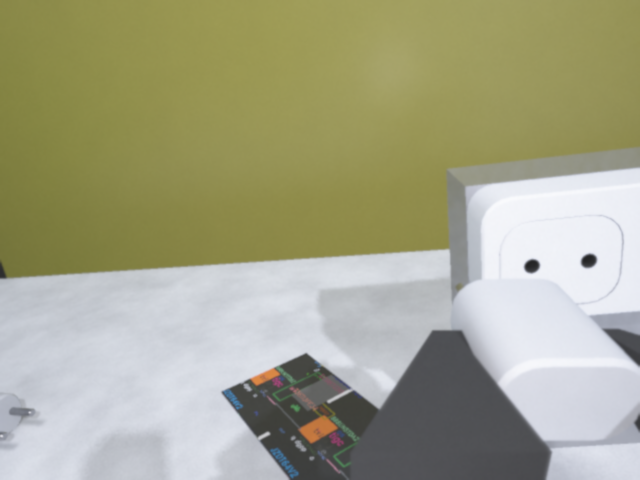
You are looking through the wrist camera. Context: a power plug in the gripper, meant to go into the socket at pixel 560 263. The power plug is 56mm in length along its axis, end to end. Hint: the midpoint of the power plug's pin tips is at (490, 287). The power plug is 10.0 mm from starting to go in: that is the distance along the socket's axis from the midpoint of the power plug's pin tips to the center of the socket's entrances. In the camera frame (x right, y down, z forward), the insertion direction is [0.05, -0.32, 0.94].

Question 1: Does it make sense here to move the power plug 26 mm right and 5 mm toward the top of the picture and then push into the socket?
No. Swing the power plug's rear end 2.4 deg left and 3.1 deg toward the top of the picture, pivoting on its tip. Twist it 6.4 deg counterclockwise, as seen from its rear end. Then make that move, and slide it straight in.
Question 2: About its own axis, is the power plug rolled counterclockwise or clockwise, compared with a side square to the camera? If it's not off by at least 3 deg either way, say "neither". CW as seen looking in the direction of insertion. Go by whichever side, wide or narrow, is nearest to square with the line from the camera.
clockwise
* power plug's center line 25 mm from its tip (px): (518, 328)
